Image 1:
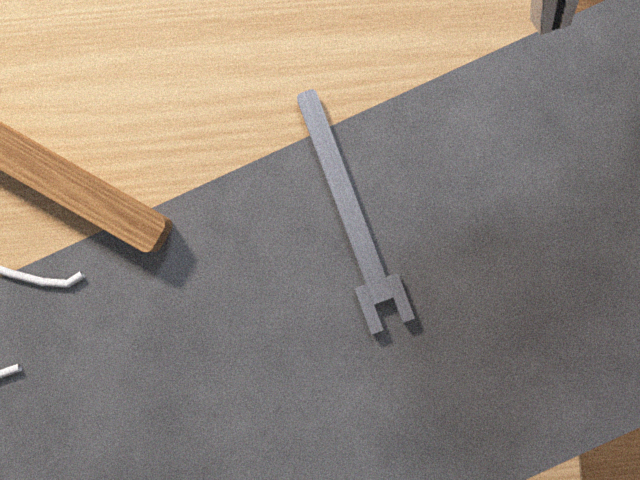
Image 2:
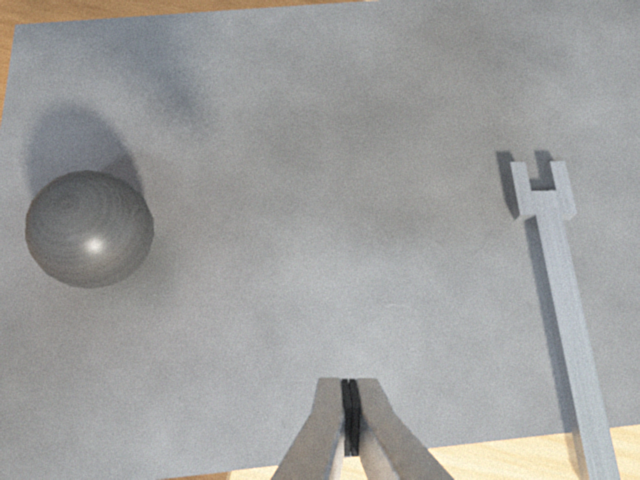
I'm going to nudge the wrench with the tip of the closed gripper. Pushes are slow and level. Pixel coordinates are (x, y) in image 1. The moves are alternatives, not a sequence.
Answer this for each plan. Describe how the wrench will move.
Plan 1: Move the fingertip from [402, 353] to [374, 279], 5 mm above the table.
It slides along with almost no turn.
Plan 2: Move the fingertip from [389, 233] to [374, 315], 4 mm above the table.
It slides, and turns clockwise by about 15° (seen from above).
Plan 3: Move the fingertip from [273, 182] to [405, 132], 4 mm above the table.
It slides, and turns clockwise by about 40° (seen from above).
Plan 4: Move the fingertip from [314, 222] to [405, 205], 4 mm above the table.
It slides, and turns clockwise by about 25° (seen from above).
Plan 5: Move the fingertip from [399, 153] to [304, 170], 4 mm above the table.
It slides, and turns counterclockwise by about 20° (seen from above).
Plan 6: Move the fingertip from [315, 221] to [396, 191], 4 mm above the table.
It slides, and turns clockwise by about 30° (seen from above).
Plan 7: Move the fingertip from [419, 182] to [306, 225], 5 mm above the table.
It slides, and turns counterclockwise by about 30° (seen from above).
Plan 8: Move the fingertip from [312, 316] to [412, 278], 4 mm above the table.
It slides, and turns counterclockwise by about 30° (seen from above).
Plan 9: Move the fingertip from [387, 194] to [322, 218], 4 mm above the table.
It slides, and turns counterclockwise by about 20° (seen from above).
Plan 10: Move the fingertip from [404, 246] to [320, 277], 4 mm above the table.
It slides, and turns clockwise by about 30° (seen from above).
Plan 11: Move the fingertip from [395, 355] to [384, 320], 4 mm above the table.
It slides along with almost no turn.
